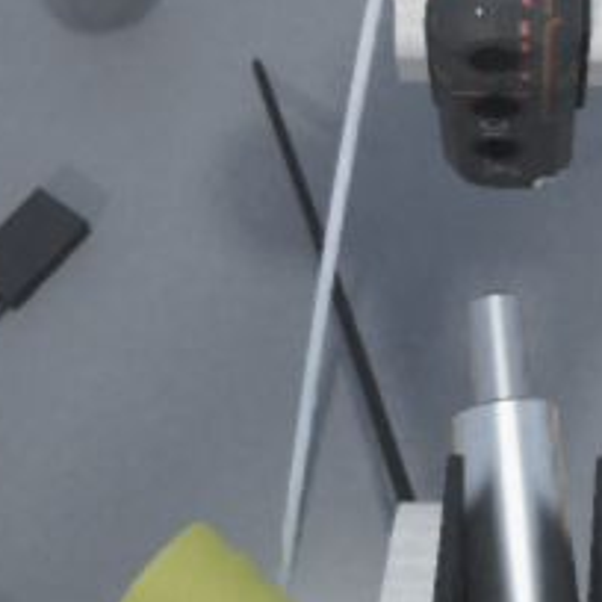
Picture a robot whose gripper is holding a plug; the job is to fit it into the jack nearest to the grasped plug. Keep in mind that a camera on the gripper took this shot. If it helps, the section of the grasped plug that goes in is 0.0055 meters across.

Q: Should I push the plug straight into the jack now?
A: No. Swing the plug's back end 8° left, pivoting on its leading end. Move the plug 1.2 mm left and 0.6 mm away from the camera. Then guide it straight in.
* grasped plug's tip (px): (493, 296)
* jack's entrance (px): (493, 60)
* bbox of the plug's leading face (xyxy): [474, 289, 513, 303]
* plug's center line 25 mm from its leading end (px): (520, 587)
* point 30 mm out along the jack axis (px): (479, 336)
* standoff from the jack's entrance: 26.3 mm
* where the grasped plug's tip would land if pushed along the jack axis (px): (504, 57)
